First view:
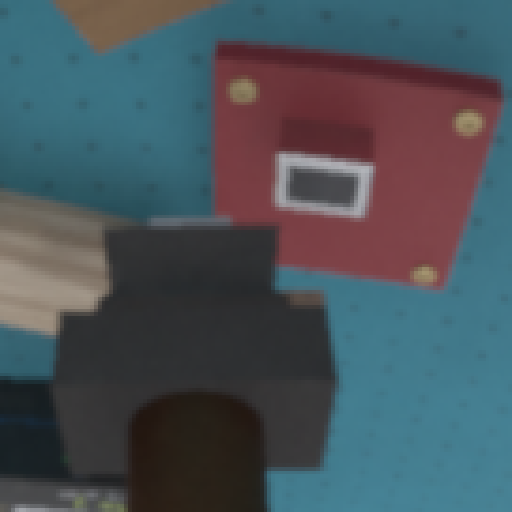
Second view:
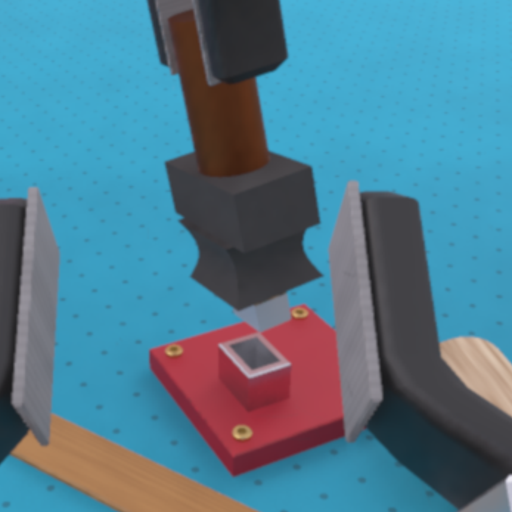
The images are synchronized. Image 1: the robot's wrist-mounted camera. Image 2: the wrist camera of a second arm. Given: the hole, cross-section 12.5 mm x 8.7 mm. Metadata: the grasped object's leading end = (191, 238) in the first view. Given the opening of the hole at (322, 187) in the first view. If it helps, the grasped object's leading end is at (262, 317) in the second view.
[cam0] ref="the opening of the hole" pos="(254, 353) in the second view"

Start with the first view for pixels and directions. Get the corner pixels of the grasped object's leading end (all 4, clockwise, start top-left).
(151, 218), (229, 217), (229, 256), (154, 258)
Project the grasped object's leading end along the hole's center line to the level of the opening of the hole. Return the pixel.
(213, 135)
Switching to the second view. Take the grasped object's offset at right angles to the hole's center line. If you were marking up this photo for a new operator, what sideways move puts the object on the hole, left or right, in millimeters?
Left, 1.7 mm
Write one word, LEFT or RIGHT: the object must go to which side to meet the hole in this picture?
LEFT
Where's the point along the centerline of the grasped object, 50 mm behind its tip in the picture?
(223, 107)
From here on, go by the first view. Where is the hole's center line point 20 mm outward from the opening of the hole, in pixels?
(314, 267)
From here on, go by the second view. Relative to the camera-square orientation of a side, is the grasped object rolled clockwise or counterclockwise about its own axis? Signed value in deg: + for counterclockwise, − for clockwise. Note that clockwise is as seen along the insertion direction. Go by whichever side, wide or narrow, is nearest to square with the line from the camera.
25
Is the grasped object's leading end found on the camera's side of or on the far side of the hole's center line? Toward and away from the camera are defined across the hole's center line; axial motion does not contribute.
Camera's side
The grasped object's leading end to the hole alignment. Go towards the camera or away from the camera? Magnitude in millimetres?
Away, 21.3 mm
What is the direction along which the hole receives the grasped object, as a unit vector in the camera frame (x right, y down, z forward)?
[0.02, 0.87, 0.49]
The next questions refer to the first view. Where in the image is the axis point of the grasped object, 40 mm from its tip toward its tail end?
(196, 445)
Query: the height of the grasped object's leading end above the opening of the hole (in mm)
25.5 mm
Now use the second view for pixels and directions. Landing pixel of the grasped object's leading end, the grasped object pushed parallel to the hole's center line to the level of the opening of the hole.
(259, 404)
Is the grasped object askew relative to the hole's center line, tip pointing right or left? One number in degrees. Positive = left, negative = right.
-11
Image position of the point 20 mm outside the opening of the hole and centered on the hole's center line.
(256, 288)
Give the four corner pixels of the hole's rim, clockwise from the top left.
(228, 345), (256, 336), (280, 361), (251, 370)
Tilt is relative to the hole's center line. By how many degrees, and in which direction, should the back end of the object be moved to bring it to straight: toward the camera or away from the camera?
5°, toward the camera
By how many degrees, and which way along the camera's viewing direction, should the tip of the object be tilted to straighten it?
5° away from the camera
